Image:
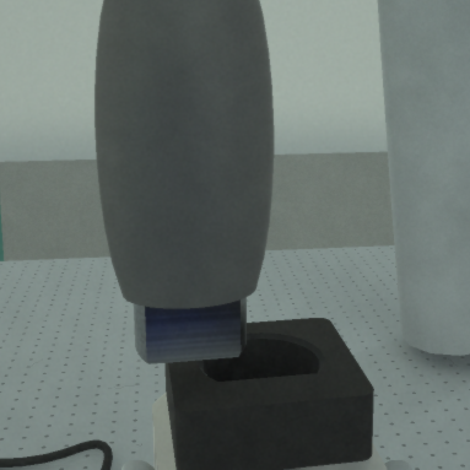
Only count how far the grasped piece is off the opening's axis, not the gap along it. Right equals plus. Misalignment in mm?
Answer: -6.4 mm
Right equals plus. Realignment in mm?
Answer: 6.4 mm
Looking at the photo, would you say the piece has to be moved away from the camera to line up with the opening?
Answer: Yes
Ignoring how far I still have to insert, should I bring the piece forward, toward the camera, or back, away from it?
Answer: I should bring it back.
